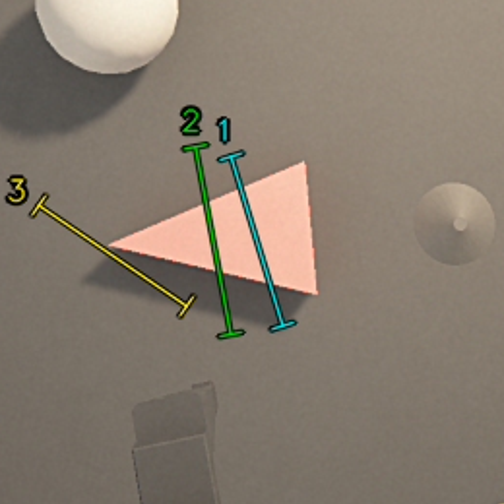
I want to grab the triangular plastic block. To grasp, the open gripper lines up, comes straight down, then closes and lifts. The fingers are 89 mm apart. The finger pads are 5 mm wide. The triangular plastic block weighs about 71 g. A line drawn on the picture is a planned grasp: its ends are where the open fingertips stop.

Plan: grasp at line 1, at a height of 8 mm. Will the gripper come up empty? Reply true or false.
false
